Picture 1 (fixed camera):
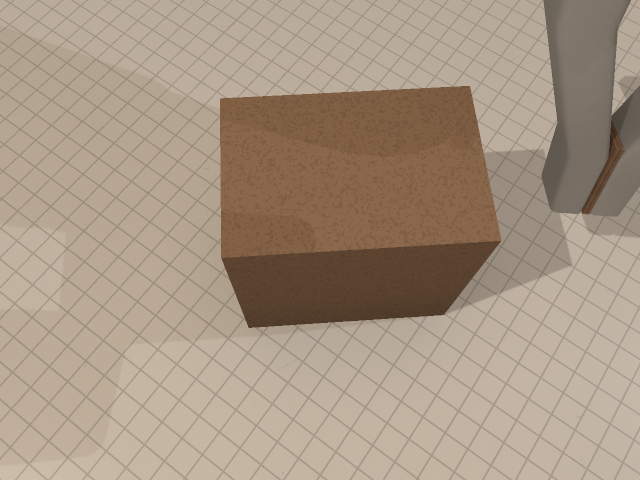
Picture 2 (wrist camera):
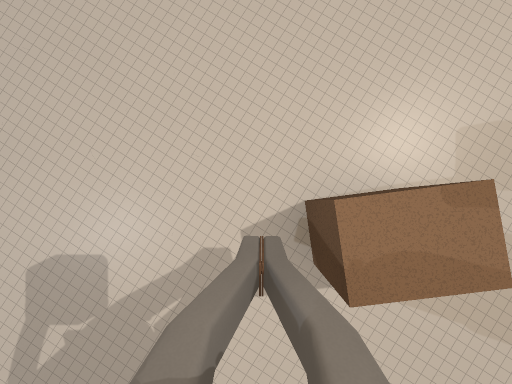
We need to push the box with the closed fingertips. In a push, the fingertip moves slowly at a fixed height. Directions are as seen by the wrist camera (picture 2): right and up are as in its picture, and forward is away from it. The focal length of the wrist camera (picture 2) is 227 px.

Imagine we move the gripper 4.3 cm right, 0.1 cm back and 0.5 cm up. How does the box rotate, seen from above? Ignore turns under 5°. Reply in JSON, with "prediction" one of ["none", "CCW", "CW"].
{"prediction": "none"}
